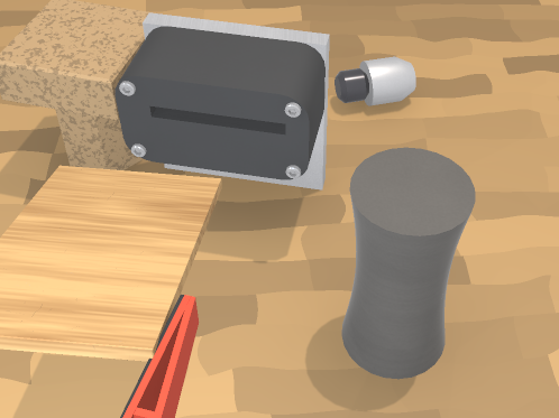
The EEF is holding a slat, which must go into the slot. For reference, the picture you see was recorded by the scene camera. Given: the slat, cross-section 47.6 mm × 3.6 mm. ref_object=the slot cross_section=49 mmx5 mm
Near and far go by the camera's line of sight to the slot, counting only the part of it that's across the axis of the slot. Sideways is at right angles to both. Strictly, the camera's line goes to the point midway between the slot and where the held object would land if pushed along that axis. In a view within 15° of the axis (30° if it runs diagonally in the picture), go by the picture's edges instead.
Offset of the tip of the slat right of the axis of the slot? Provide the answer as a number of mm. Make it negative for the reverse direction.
-14.1
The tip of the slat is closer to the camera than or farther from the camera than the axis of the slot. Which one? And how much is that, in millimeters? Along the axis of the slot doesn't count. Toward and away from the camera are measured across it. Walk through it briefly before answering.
Tip at (140, 177), slot at (217, 120)
Gap along the axis ≈ 49.6 mm
Pushed straight in, it lands at (191, 77)
Its miss has a component of 27.5 px closer to the camera
Scale that way ≈ 2.14 px/mm
Offset = 27.5 / 2.14 = 12.9 mm
Answer: 12.9 mm closer
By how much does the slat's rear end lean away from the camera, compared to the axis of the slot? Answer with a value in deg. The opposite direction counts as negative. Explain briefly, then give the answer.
If it were straight, the slat would be seen about 49° from end-on
It's seen about 32° from end-on
Its rear end leans 49 - 32 = 17° closer to the camera, so its tip points farther from the camera
Answer: -17
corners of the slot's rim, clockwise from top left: (149, 106), (285, 124), (285, 134), (151, 116)
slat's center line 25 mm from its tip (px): (114, 220)
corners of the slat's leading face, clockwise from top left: (59, 165), (221, 178), (221, 188), (60, 175)
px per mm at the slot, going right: 2.9
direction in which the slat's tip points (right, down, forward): [0.05, -0.43, 0.90]
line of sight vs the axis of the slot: 43°
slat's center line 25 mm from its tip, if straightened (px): (108, 239)
